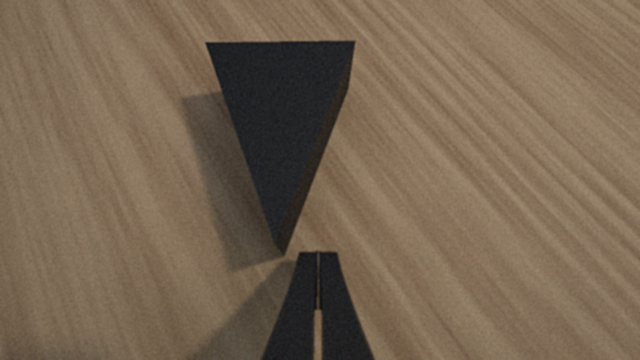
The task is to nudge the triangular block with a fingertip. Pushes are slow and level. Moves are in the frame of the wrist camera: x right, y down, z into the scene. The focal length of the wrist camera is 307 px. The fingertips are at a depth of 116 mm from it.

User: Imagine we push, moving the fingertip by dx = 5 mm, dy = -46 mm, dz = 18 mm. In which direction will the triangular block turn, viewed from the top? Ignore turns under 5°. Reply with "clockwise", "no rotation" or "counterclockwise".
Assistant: no rotation

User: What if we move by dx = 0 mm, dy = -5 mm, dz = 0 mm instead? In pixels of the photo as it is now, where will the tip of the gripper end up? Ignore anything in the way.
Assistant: (318, 243)

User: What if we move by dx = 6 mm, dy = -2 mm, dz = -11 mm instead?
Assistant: (336, 257)
